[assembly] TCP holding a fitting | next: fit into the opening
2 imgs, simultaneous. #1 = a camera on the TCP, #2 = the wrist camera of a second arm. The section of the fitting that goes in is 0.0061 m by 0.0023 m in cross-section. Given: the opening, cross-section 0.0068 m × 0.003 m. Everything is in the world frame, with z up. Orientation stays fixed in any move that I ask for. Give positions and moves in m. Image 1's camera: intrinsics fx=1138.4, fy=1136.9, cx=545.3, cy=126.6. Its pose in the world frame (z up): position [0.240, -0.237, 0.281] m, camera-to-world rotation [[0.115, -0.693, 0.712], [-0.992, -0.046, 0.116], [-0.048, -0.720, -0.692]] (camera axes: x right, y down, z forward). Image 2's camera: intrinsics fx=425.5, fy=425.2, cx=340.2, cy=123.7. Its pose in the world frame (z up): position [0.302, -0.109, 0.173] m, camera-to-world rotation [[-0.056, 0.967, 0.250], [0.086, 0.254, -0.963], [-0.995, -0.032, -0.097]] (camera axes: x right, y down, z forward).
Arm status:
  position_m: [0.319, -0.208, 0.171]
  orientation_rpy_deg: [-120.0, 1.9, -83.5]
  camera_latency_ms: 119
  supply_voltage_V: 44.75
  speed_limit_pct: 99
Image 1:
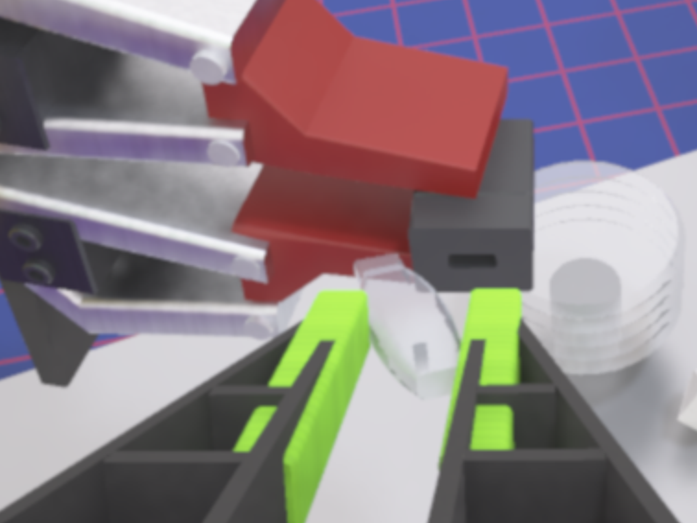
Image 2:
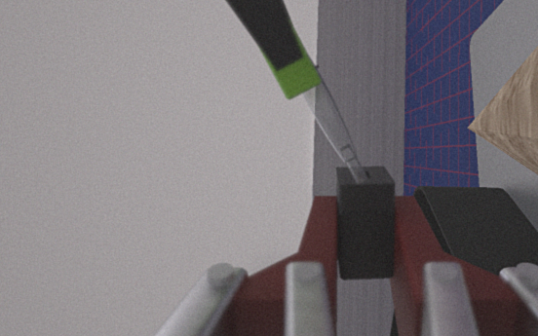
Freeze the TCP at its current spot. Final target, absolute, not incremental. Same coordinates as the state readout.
[0.319, -0.208, 0.171]

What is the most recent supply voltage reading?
44.75 V

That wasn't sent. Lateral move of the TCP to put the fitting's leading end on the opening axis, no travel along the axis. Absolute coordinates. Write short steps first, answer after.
Now at [0.319, -0.208, 0.171]
Move by [0.001, -0.013, -0.002]
x: 0.319 + 0.001 = 0.320
y: -0.208 - 0.013 = -0.221
z: 0.171 - 0.002 = 0.169
So: [0.320, -0.221, 0.169]
